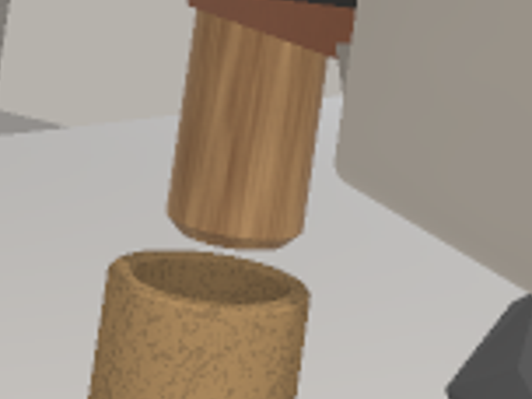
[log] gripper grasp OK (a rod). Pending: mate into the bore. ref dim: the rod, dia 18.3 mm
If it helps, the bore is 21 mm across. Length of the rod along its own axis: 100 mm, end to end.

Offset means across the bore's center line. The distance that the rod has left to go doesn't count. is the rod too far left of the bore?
no
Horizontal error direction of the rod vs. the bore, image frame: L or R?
R
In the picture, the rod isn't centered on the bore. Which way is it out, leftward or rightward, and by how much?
Rightward, 2.1 mm
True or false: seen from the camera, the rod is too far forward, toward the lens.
True
